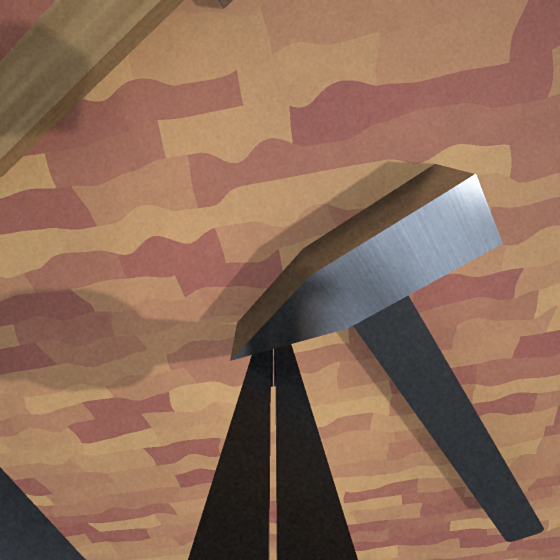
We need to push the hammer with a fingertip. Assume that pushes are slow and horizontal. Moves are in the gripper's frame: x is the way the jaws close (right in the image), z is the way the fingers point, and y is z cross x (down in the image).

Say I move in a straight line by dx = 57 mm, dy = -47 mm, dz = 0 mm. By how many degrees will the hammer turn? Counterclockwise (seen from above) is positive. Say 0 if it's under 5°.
0

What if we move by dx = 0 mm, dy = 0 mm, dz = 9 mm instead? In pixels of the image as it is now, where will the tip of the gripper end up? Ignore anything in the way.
[273, 342]

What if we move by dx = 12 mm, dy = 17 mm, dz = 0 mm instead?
[296, 379]

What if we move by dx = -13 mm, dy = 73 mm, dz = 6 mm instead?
[252, 441]
